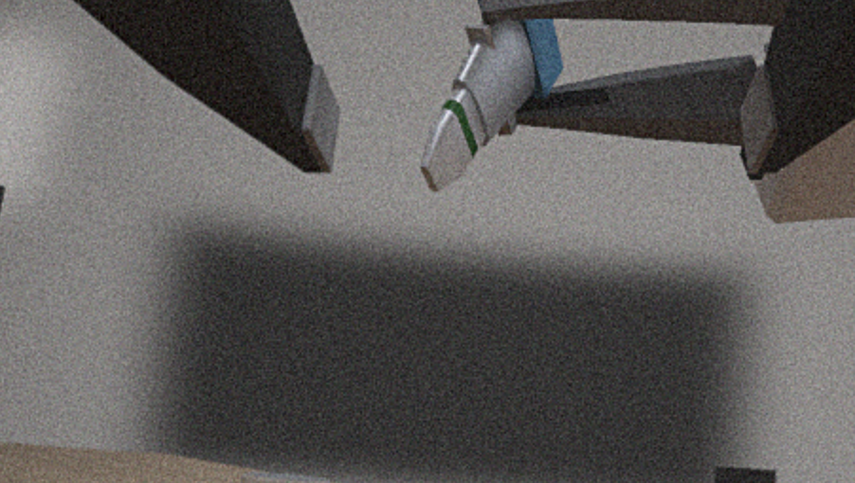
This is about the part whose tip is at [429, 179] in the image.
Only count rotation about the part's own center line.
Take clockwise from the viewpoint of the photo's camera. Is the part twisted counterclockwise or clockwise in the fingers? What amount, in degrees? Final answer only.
9 degrees counterclockwise
